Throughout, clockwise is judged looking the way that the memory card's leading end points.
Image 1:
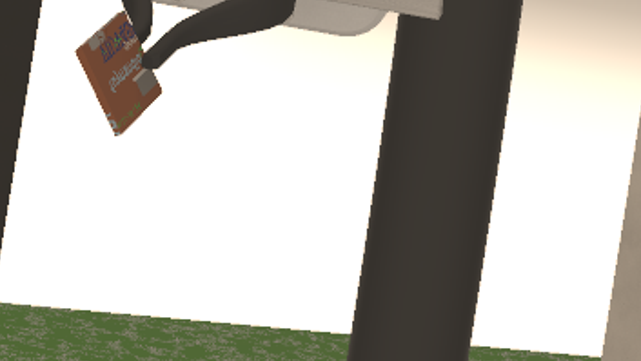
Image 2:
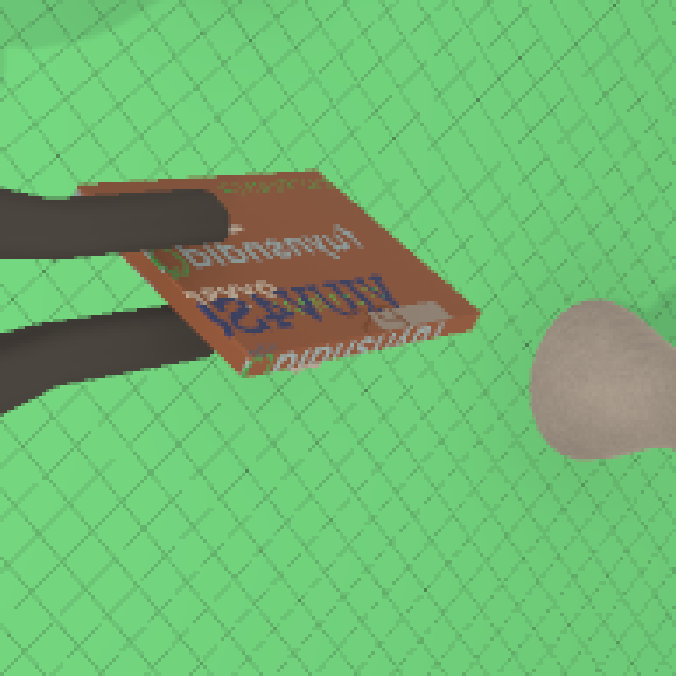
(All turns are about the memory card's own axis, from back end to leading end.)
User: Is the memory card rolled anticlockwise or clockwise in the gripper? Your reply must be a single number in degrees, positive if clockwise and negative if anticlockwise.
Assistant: 31
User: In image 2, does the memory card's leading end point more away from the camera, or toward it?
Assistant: Away
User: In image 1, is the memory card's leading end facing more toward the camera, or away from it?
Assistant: Toward
